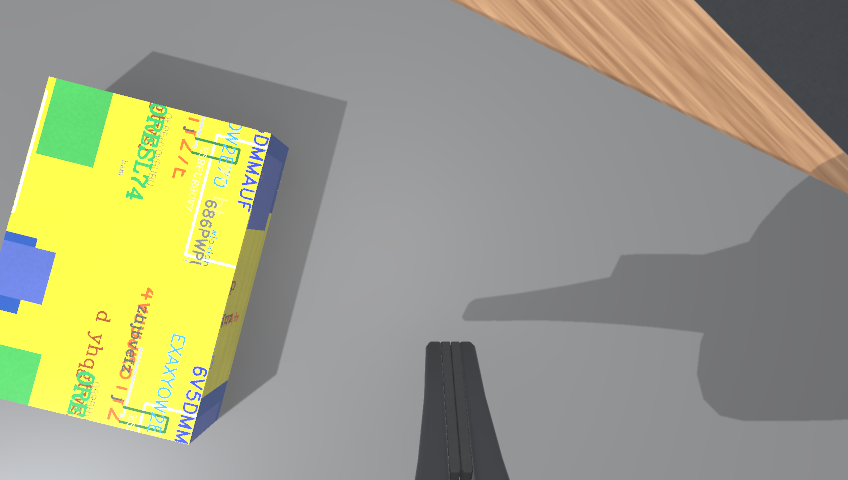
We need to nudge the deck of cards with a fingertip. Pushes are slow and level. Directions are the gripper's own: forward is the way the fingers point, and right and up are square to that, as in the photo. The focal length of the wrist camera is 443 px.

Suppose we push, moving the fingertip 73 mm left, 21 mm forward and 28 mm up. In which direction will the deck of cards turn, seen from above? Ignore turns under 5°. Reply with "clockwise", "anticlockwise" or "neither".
anticlockwise

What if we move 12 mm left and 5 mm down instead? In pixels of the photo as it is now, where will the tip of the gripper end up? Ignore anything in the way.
(405, 357)

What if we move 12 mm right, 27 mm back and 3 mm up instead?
(514, 431)

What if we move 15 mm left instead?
(393, 346)
